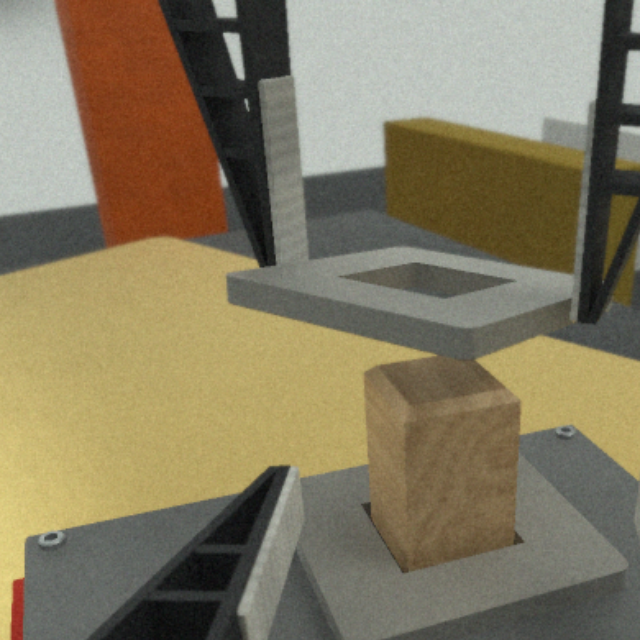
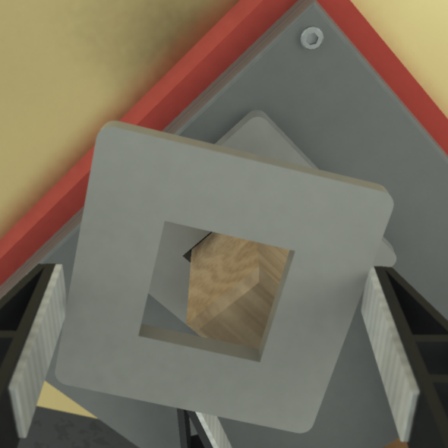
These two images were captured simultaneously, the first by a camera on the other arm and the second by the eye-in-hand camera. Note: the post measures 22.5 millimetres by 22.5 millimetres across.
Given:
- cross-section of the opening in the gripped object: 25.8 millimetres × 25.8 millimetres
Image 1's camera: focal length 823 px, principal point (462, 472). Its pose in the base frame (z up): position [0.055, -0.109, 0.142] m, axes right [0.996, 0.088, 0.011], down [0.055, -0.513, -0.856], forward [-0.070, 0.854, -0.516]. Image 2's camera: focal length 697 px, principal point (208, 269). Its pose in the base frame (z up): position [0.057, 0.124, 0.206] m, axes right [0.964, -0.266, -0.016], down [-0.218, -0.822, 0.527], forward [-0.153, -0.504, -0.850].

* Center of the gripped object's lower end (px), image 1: (428, 305)
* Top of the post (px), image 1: (439, 376)
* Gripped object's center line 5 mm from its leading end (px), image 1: (429, 280)
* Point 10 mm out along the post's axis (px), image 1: (439, 325)
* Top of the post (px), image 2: (255, 330)
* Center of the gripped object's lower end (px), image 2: (214, 283)
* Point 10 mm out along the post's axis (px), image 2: (257, 358)
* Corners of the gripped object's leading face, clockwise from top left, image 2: (103, 117), (391, 186), (306, 420), (58, 368)
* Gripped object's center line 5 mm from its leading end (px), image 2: (214, 293)
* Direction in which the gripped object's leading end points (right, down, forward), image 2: [0.01, -0.41, 0.91]
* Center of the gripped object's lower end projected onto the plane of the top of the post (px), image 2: (214, 266)
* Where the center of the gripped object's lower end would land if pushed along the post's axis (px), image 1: (428, 337)
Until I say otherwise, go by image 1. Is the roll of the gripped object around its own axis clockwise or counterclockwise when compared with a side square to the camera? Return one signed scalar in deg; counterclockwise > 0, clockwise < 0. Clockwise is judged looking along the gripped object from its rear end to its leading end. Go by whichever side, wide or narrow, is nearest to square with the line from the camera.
-35
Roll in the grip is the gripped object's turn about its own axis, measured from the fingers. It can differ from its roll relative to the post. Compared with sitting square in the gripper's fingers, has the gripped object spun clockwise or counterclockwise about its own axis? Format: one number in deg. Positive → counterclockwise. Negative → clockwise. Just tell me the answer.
-13
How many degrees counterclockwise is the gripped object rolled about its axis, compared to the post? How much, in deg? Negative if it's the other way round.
+32
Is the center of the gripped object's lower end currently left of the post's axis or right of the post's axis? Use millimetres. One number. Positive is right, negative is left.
-2
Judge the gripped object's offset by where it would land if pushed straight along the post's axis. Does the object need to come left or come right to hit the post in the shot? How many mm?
Right, 2 mm
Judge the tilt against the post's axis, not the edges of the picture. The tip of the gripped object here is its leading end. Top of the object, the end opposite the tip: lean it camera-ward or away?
Camera-ward
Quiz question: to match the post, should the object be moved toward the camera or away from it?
Toward it
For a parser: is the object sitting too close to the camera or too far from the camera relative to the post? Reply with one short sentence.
It is too far from the camera.
